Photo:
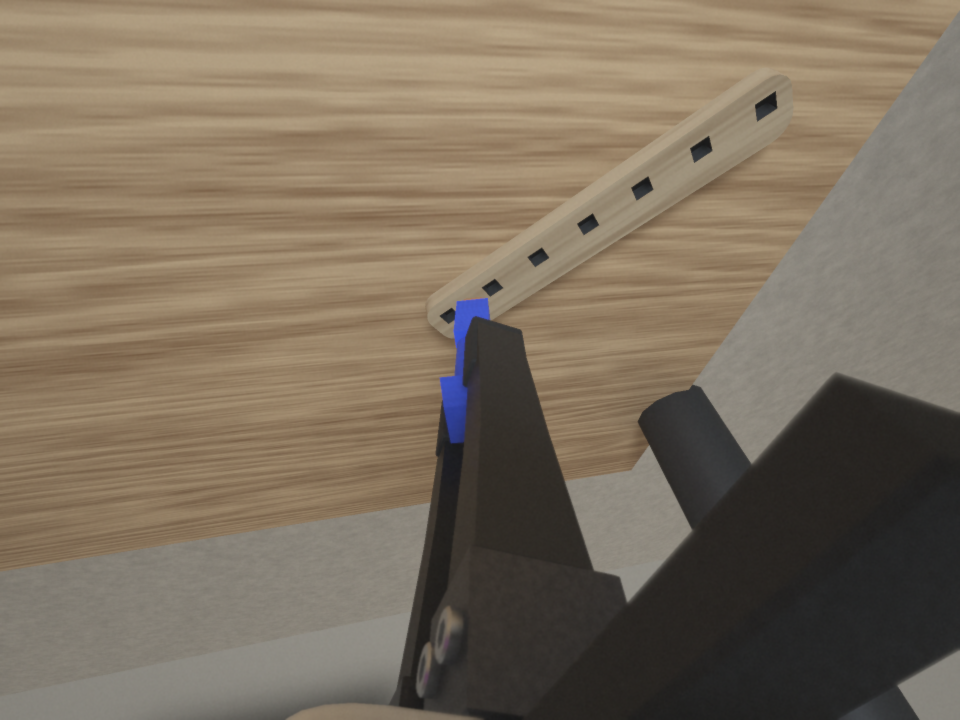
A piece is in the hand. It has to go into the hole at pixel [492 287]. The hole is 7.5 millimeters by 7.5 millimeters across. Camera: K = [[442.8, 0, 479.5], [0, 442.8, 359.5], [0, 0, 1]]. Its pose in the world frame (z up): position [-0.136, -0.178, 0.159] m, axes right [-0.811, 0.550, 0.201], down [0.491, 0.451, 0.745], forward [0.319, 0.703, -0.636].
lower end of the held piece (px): (474, 306)
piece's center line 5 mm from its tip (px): (474, 311)
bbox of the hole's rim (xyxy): [481, 278, 503, 296]
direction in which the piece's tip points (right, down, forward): [0.00, -0.52, 0.85]
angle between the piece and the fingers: 0°
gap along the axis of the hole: 25.0 mm
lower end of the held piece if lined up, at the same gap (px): (505, 326)
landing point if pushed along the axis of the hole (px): (463, 267)
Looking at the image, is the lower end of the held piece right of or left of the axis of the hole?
left
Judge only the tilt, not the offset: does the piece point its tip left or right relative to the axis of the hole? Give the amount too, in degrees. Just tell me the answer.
right, 6°
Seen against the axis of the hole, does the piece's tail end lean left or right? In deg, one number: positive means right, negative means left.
-6
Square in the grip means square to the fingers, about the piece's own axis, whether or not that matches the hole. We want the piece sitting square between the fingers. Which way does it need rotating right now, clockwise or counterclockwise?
It needs rotating clockwise, by 25°.
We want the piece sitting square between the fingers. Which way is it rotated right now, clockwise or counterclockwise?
Right now it's rotated counterclockwise, by 25°.
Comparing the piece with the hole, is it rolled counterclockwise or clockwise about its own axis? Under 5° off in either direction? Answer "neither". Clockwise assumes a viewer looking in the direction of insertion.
clockwise
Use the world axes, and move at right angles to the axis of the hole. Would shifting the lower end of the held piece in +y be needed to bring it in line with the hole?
yes
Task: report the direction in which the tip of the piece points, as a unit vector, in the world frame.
[0.02, 0.36, -0.93]
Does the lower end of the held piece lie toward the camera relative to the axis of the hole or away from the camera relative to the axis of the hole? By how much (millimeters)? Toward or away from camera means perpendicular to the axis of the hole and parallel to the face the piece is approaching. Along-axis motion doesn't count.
toward, 16.4 mm
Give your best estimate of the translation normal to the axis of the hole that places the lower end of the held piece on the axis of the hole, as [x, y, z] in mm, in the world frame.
[-3.2, 18.8, 0.0]
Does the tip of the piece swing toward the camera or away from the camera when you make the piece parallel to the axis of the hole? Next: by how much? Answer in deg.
toward, 20°
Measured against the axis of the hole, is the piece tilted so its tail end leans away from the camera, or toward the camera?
toward
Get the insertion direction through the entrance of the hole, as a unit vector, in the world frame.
[0.00, 0.00, -1.00]
